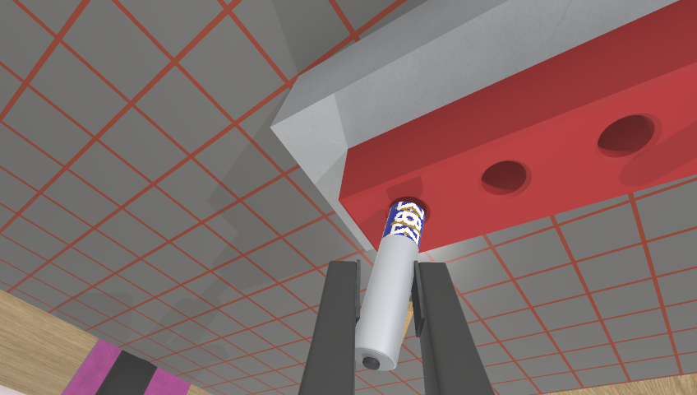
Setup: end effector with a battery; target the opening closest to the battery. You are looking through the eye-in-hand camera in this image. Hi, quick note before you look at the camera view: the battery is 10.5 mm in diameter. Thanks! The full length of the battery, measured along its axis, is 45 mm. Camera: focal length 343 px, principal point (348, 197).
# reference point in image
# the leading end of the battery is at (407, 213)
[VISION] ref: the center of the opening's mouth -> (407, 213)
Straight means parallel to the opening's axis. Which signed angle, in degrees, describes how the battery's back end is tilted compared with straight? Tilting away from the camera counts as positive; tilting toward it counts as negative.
+2.7°
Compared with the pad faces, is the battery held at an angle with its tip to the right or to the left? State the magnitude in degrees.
Right, 14.9°
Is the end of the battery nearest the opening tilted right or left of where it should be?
right
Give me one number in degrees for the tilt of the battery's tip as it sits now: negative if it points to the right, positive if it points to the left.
-11.6°
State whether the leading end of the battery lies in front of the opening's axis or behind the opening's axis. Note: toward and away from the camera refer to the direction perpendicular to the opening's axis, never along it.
In front
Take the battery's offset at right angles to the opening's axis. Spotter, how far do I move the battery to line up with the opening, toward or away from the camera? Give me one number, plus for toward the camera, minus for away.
-3.5 mm
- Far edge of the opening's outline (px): (408, 227)
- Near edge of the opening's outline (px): (406, 199)
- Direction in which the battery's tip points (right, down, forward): [0.29, -0.67, 0.68]
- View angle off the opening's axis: 42.7°
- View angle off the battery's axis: 46.5°
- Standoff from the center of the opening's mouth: 3.7 mm
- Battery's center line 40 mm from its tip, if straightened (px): (413, 342)
